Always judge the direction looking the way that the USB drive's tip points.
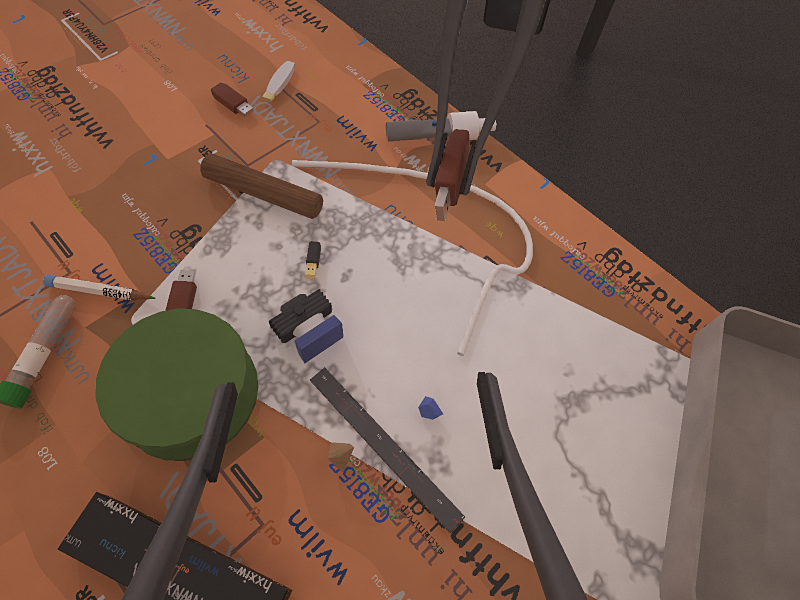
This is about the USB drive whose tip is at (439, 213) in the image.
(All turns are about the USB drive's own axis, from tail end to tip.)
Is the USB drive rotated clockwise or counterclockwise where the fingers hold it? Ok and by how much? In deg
Clockwise, 13°
